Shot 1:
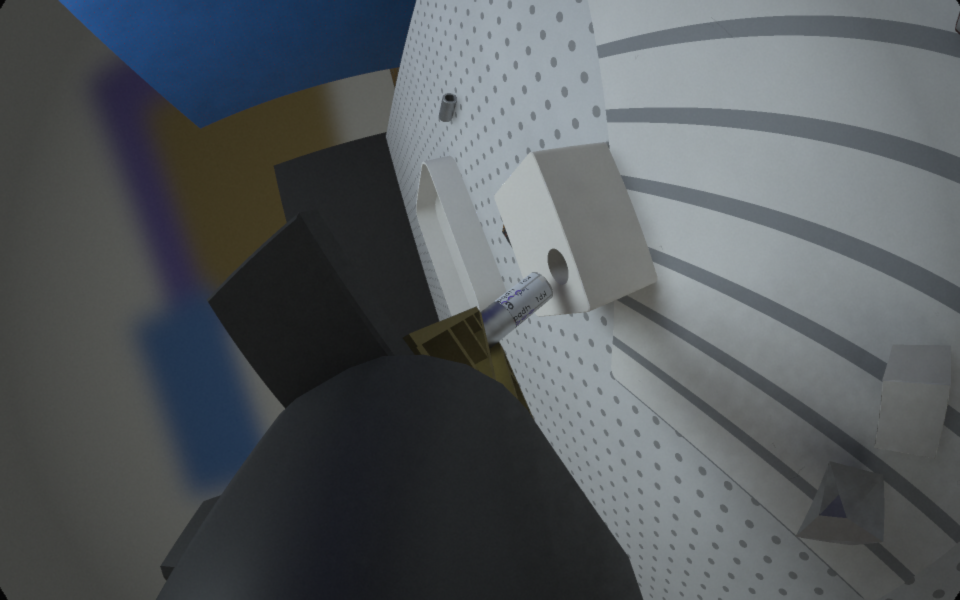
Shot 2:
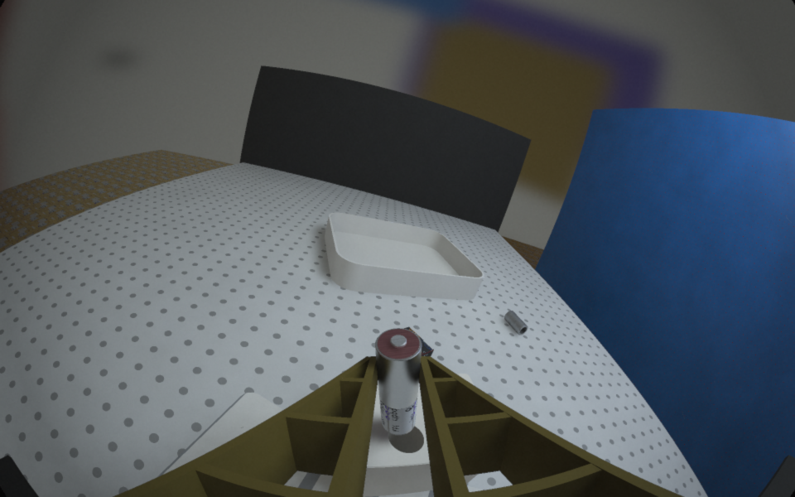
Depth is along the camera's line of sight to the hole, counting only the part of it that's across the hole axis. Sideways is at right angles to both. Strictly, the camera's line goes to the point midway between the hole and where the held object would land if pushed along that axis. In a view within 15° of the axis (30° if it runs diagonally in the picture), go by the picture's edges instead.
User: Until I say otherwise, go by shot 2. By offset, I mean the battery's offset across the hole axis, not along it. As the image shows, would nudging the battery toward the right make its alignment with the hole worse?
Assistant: No

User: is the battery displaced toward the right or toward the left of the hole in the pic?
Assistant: toward the left

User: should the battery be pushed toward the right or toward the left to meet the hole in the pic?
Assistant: toward the right

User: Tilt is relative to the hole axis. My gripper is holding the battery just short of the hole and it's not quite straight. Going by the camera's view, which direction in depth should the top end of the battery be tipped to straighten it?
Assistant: Away from the camera

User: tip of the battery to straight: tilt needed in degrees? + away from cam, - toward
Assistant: -12°

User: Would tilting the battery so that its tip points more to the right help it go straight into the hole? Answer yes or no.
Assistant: no

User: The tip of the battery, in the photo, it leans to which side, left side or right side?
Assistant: right

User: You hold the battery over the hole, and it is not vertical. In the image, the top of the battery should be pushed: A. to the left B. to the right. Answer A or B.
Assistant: B
